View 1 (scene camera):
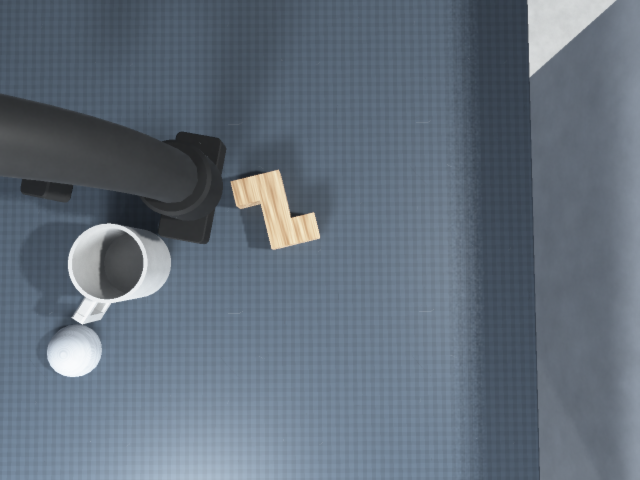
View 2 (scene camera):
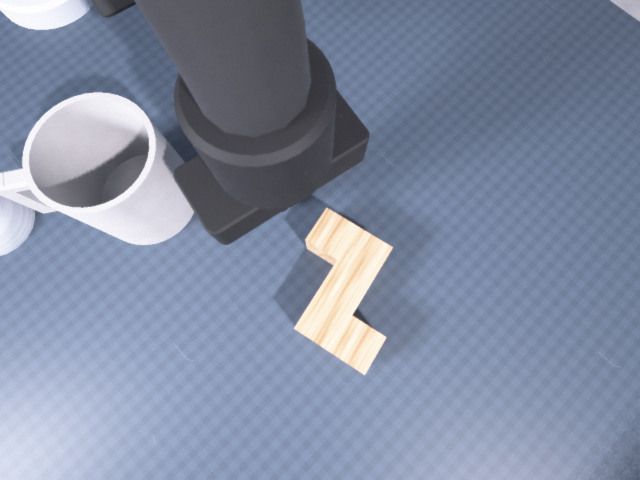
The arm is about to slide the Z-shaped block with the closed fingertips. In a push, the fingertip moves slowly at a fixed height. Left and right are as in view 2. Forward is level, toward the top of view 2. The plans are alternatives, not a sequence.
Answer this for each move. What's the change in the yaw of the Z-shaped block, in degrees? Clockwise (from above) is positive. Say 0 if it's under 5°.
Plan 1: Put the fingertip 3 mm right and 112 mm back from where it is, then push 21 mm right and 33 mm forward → 0
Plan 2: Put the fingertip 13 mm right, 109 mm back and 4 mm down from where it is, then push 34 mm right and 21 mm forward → -27
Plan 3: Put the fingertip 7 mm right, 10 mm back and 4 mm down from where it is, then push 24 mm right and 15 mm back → 16
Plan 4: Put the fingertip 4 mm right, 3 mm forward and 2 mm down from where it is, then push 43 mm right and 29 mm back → 22
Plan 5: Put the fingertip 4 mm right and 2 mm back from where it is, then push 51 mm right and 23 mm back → 30
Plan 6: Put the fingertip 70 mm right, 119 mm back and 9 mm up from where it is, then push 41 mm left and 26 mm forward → 25
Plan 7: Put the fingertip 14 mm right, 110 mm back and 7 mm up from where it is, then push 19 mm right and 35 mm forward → 0
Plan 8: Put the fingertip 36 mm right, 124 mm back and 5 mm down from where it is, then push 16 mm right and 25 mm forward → -19
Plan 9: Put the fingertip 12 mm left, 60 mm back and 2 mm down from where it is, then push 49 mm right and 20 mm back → -34
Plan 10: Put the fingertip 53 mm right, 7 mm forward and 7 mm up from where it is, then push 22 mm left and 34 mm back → -15
